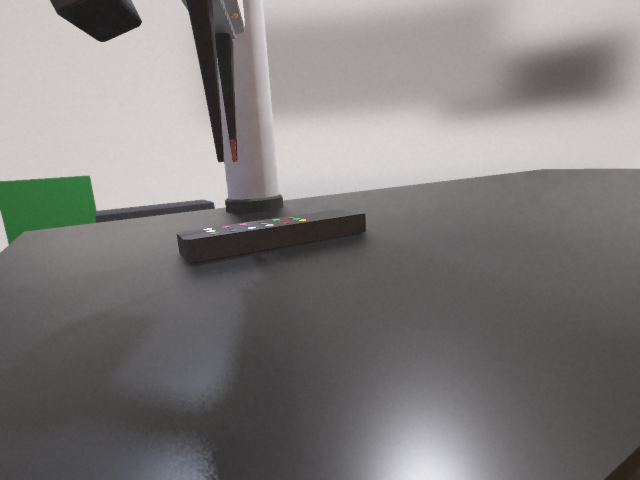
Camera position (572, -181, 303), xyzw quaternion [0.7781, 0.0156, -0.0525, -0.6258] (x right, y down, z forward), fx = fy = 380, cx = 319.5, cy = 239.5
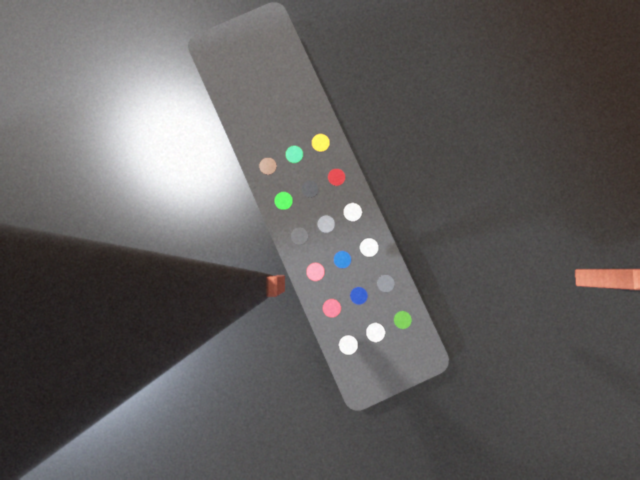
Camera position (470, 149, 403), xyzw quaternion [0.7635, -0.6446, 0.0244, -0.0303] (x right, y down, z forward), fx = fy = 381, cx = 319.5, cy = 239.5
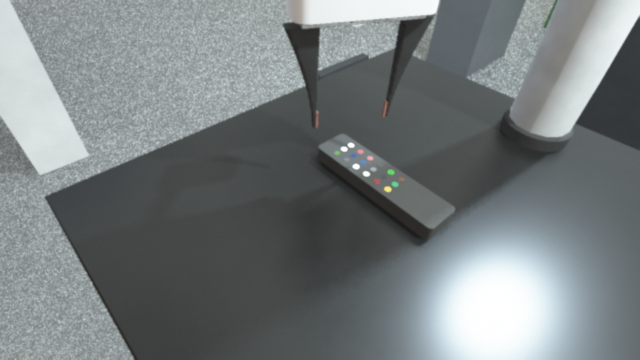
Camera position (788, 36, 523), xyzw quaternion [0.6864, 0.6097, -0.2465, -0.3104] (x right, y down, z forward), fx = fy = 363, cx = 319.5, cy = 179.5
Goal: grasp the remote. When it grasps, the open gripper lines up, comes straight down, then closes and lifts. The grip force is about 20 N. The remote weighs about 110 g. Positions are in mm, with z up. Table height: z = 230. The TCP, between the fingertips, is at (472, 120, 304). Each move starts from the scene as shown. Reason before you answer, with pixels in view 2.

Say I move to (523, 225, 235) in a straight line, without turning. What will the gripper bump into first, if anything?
Path of the gripper's tip: (429, 280) to (174, 123)
Height above the table: 74 mm to 5 mm
After 112 mm, a finger hits the remote at (293, 142).
Answer: The remote

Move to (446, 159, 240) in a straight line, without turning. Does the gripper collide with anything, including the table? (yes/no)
Path of the gripper's tip: (429, 280) to (287, 319)
Height above the table: 74 mm to 10 mm
After 70 mm, a finger hits the remote at (392, 319).
Answer: yes

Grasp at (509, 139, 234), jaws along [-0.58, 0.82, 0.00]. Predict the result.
Open fingertips: (280, 222) and (430, 151)
Their height above the table: 4 mm
Way in: a finger hits the remote at (274, 215).
Answer: A finger hits the remote on the way in.

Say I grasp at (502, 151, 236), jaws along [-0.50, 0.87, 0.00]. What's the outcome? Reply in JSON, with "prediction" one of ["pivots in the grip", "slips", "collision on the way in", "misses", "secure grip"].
Open fingertips: (248, 225) and (406, 167)
Their height above the table: 6 mm
Way in: clear.
The fingers overlap it by 12 mm from their tips.
Width at the pads: 45 mm
Once gripped, the pads press on it head-on.
Weight: about 110 g
Center of mass: (314, 201), 2 mm horizontally from the middle of where it's gripped
The pads can hold that.
Answer: {"prediction": "secure grip"}

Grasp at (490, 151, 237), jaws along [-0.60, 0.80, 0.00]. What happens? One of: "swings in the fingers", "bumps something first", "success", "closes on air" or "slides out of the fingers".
Open fingertips: (247, 261) and (399, 183)
Their height above the table: 7 mm
Way in: clear.
The fingers overlap it by 11 mm from their tips.
Width at the pads: 44 mm
Once gripped, the pads press on it head-on.
Weight: about 110 g
Center of mass: (314, 201), 10 mm horizontally from the middle of where it's gripped
The pads can hold that.
Answer: success
